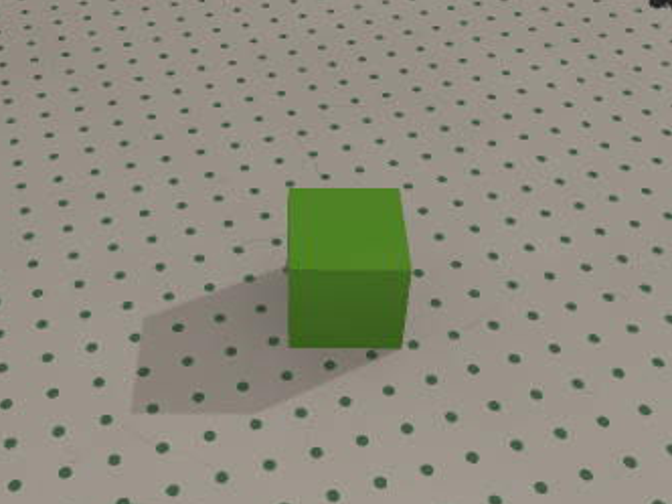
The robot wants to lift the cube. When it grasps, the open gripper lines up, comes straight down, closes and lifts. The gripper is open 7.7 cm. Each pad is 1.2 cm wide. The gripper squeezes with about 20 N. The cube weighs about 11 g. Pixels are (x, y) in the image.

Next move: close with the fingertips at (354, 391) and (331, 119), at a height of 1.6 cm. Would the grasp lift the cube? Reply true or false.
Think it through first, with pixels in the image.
Way in: clear.
The fingers overlap it by 0.7 cm from their tips.
Width at the pads: 2.2 cm
Once gripped, the pads press on it head-on.
Weight: about 11 g
Center of mass: (344, 267), 0.1 cm horizontally from the middle of where it's gripped
The pads can hold that.
Answer: true
